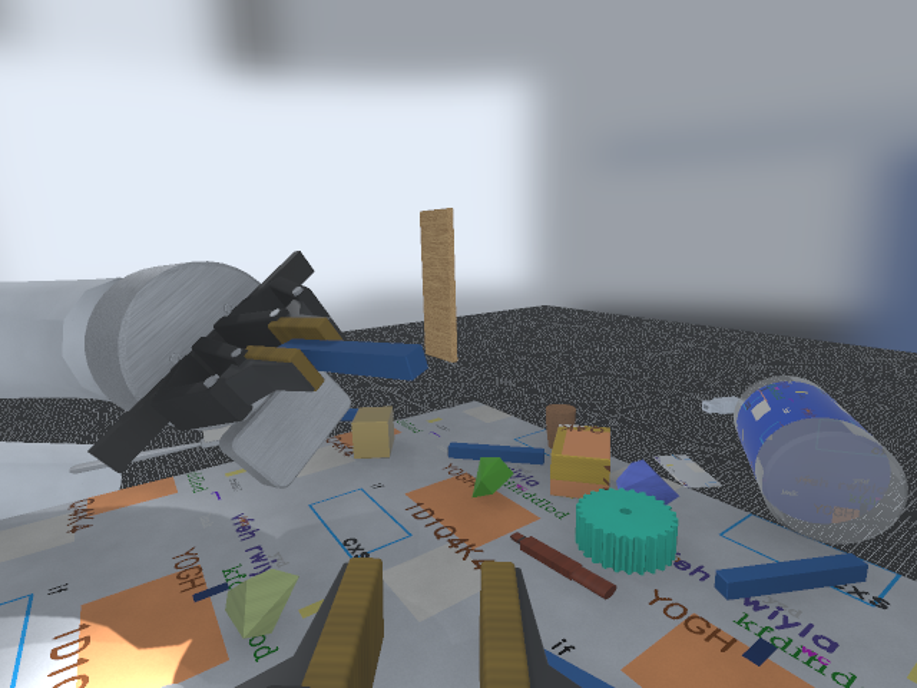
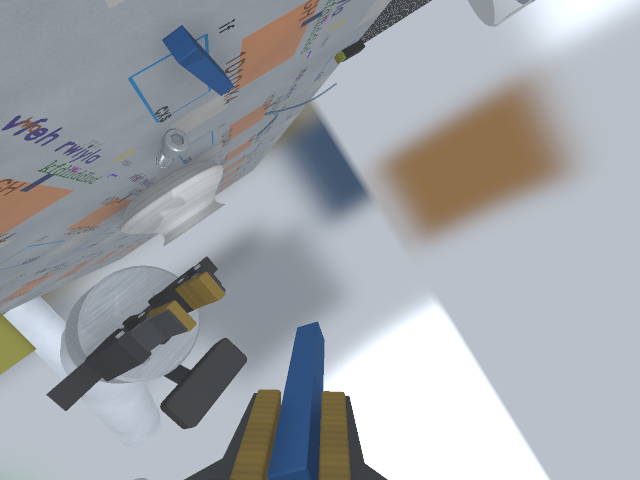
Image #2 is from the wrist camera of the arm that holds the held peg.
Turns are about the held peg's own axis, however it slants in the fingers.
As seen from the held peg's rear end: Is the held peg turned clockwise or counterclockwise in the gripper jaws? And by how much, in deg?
counterclockwise, 19°
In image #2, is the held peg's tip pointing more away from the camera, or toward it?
away
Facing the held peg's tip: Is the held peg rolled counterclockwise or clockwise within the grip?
clockwise
